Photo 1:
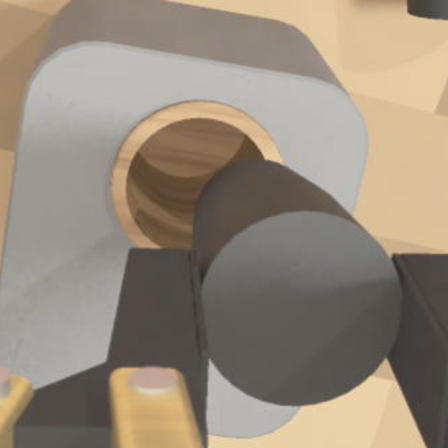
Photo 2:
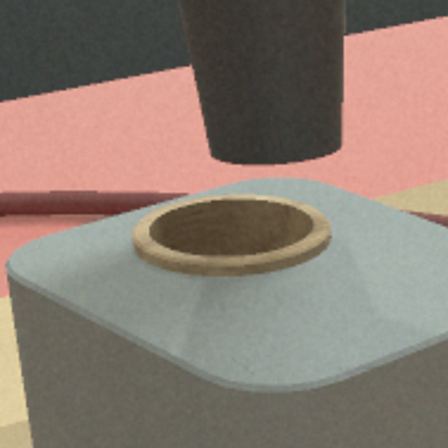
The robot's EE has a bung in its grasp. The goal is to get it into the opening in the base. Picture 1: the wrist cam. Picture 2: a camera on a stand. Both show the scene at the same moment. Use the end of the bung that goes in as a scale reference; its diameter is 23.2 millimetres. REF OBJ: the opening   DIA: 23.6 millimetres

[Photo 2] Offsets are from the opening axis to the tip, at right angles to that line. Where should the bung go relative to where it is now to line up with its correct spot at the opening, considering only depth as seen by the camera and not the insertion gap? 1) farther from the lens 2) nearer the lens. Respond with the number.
2
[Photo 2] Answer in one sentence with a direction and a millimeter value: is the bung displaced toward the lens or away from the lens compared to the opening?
It is displaced 4.8 mm away from the lens.
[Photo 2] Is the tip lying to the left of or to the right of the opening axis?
right
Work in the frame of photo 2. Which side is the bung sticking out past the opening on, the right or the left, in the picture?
right
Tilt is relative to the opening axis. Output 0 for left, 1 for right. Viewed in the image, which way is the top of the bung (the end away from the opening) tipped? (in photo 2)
0
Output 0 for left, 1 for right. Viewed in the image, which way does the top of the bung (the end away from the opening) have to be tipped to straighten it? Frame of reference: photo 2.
1
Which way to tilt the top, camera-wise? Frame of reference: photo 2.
Toward the camera.
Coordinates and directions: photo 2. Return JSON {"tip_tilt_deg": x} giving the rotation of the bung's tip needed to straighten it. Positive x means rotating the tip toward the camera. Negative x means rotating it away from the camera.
{"tip_tilt_deg": -4}
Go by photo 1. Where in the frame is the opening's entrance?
(198, 188)
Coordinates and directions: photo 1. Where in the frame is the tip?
(254, 218)
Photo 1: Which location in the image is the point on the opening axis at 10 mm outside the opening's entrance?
(201, 208)
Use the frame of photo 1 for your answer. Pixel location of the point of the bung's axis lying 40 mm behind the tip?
(293, 296)
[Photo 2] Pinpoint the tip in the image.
(276, 149)
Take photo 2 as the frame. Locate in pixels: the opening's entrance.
(231, 226)
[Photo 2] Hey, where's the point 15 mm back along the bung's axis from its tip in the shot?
(266, 40)
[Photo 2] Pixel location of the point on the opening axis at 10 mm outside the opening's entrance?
(226, 157)
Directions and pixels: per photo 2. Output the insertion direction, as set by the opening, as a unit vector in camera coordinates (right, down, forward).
[0.00, 0.85, 0.53]
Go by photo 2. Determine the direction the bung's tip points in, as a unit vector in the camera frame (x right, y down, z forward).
[0.04, 0.88, 0.47]
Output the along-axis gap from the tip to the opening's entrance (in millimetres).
9.5 mm
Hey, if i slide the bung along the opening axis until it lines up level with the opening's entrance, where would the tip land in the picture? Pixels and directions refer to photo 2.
(279, 213)
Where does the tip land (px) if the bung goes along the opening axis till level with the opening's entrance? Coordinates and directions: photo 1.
(249, 199)
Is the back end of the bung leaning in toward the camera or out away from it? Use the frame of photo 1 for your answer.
toward
